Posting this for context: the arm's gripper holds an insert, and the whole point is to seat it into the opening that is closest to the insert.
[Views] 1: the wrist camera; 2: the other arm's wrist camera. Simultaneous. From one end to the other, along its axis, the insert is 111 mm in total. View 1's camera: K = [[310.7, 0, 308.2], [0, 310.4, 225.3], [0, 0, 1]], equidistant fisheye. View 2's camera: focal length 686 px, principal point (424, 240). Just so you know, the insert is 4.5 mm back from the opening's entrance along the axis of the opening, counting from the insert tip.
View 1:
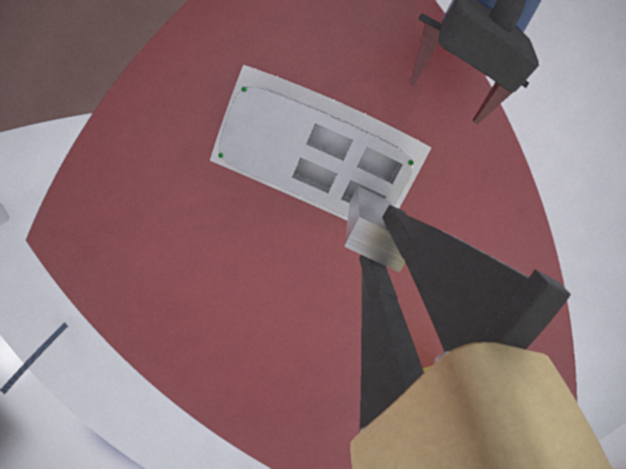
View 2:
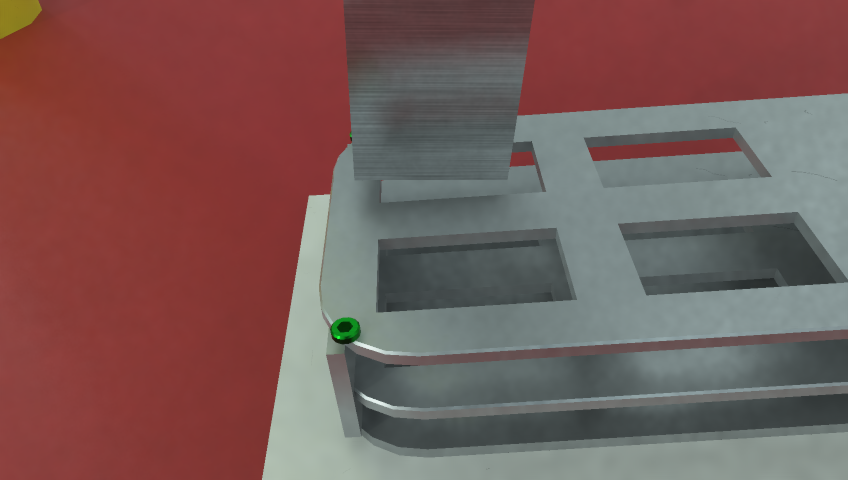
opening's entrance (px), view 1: (363, 197)
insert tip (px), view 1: (370, 202)
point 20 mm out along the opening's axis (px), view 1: (364, 205)
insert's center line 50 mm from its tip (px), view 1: (373, 216)
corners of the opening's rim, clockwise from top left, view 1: (350, 179), (386, 196), (376, 215), (340, 199)
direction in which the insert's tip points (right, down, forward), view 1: [0.15, -0.25, 0.96]
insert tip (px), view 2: (429, 154)
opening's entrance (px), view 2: (459, 170)
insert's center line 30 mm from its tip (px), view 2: (435, 20)
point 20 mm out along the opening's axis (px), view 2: (456, 84)
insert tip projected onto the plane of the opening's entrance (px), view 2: (430, 172)
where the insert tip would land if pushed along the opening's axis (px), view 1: (369, 200)

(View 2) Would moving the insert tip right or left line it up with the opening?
right

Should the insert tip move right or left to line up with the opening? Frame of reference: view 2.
right

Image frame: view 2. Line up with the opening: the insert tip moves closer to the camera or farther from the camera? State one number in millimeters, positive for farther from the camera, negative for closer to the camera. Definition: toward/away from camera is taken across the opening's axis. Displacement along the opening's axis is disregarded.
0.1

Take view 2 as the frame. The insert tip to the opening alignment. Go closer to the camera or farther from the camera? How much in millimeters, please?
farther, 0.1 mm

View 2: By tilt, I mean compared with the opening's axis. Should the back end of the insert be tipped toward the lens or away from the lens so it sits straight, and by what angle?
Away from the lens, 6.4°

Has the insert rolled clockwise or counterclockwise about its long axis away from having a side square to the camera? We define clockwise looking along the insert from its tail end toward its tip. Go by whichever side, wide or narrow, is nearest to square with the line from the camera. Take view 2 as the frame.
counterclockwise
